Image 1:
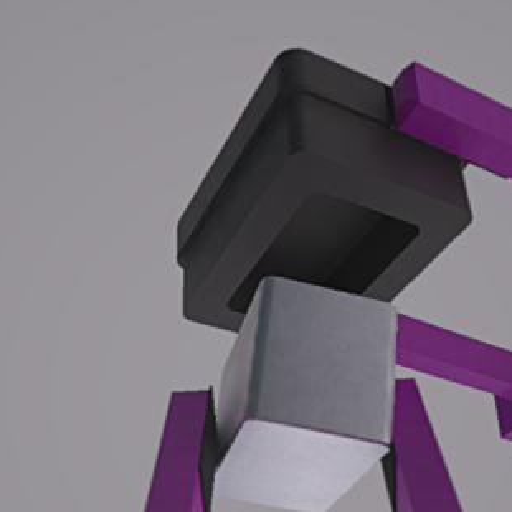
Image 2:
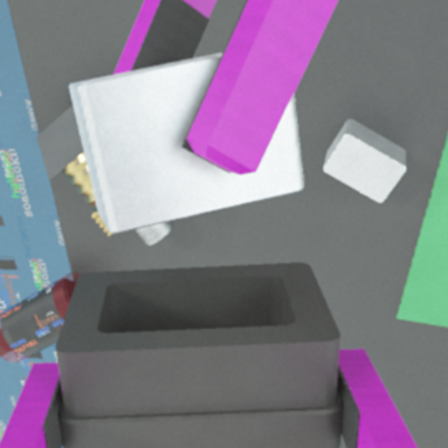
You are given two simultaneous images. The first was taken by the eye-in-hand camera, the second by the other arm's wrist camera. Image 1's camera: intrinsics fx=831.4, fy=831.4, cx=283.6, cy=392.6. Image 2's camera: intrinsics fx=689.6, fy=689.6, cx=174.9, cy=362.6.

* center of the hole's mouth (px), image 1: (318, 270)
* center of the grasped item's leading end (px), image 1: (302, 341)
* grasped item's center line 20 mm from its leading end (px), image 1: (291, 447)
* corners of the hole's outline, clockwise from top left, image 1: (312, 188), (425, 228), (322, 335), (222, 308)
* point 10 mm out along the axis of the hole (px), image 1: (321, 313)
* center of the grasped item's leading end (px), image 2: (196, 202)
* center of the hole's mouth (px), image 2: (195, 302)
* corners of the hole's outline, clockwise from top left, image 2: (107, 283), (281, 275), (297, 324), (95, 333)
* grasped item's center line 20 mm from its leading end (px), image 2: (177, 90)
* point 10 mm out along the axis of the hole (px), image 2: (193, 254)
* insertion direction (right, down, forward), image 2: [0.05, 0.87, 0.49]
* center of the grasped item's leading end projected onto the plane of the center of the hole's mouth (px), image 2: (199, 291)
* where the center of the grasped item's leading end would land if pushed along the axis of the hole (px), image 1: (297, 259)
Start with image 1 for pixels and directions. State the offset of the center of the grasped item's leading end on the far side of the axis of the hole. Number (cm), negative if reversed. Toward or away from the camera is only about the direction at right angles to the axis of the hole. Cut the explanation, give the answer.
-0.36
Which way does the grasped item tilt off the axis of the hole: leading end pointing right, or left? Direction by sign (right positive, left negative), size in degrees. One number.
9
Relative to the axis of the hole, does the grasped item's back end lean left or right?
left
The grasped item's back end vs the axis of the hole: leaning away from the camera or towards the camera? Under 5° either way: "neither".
neither
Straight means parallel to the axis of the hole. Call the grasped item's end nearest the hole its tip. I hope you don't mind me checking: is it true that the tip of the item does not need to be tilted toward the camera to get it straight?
Yes
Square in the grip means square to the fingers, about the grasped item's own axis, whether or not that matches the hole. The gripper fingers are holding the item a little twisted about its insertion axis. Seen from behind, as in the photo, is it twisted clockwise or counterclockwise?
Clockwise
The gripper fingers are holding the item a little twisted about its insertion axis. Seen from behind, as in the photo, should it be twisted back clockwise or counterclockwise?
Counterclockwise
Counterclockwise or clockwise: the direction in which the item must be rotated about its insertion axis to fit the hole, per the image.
clockwise
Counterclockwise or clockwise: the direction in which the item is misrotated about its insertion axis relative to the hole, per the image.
counterclockwise
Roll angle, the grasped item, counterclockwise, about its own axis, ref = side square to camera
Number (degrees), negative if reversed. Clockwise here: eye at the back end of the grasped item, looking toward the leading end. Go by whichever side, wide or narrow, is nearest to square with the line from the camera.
-13
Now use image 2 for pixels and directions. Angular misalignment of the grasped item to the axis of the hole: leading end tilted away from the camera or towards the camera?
towards
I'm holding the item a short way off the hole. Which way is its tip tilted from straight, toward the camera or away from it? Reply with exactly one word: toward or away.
toward
